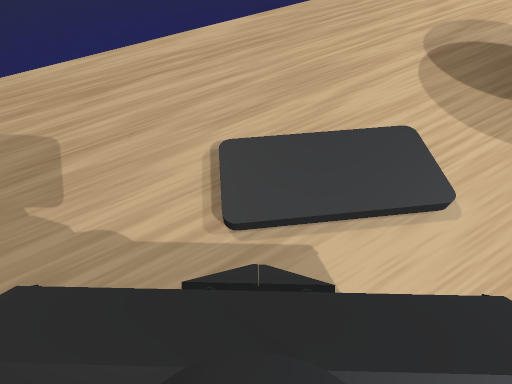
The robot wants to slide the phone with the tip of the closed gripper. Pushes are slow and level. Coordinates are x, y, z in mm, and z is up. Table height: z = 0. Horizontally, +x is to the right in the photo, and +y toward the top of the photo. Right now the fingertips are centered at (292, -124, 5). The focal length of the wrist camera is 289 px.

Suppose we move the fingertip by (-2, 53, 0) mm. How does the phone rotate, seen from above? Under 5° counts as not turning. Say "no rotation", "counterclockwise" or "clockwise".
clockwise
